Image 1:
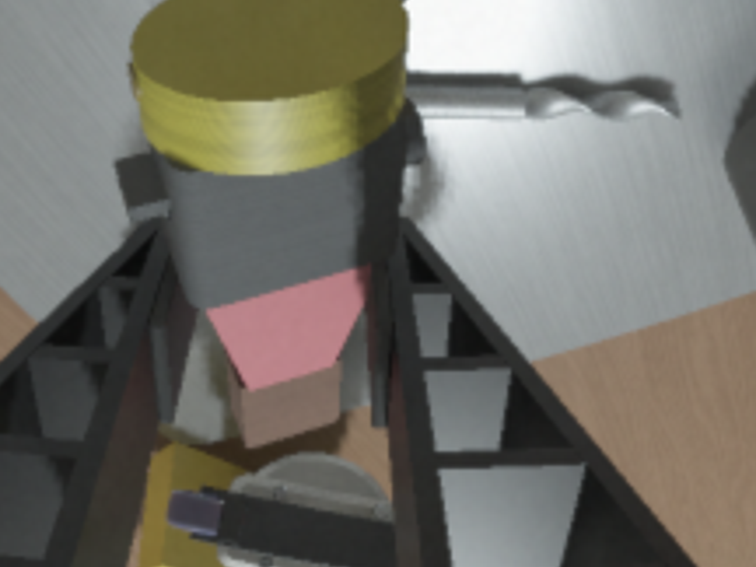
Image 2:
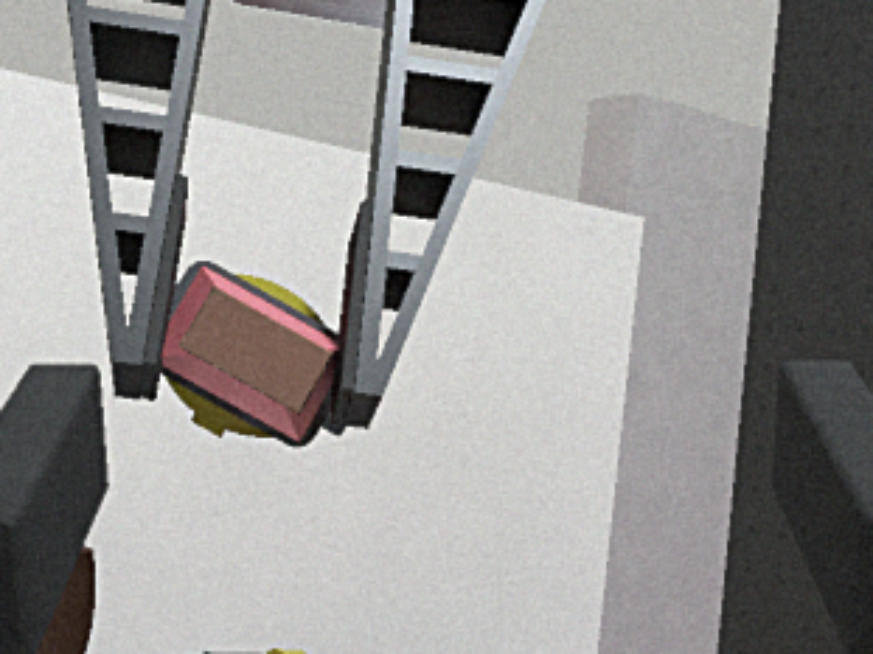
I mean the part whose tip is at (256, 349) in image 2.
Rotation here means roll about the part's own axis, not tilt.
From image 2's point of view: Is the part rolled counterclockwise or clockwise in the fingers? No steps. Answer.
clockwise

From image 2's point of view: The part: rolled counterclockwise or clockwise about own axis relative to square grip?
clockwise

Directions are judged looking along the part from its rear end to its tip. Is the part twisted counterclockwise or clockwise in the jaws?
counterclockwise

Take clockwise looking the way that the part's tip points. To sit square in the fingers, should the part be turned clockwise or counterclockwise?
clockwise
